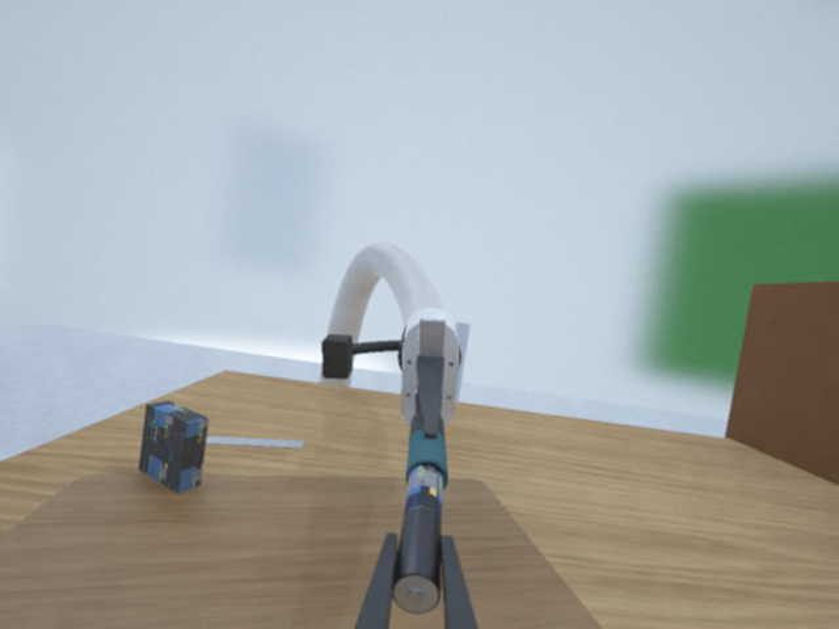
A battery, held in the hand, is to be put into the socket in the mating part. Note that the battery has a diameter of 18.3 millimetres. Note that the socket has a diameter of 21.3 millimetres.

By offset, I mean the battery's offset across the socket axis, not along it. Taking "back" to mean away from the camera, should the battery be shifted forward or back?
back
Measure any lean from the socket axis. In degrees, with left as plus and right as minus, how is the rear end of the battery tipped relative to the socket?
+3°
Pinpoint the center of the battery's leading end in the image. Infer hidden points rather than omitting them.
(425, 480)
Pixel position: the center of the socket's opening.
(427, 479)
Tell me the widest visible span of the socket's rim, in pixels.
37 px
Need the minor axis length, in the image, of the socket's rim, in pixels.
33 px
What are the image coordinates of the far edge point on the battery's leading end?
(425, 494)
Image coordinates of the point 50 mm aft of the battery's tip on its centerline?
(418, 559)
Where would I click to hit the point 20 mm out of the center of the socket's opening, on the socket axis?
(426, 504)
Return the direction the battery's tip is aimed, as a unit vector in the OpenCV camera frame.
[0.07, -0.20, 0.98]
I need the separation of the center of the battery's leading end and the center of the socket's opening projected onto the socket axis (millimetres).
8.4 mm
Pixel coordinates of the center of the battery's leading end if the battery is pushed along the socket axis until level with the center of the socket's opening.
(425, 470)
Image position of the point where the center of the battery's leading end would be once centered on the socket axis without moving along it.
(427, 488)
